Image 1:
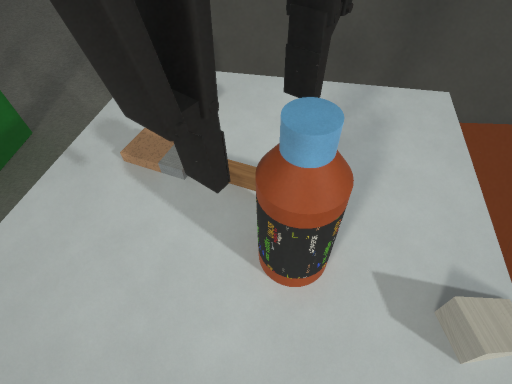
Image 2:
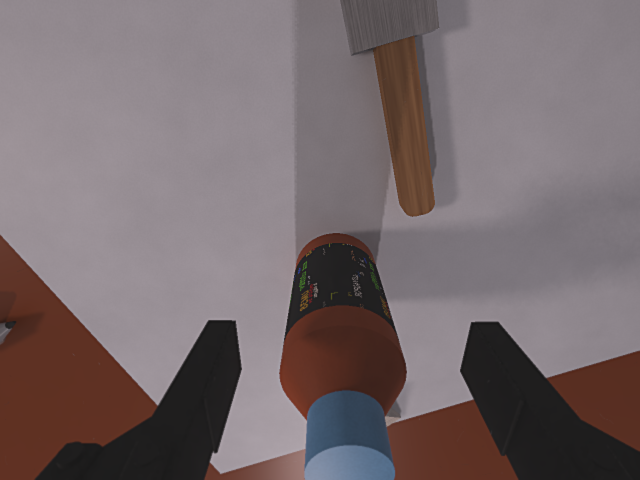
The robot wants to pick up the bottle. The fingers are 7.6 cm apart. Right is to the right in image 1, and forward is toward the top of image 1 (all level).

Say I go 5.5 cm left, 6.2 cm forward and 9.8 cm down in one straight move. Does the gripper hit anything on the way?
No
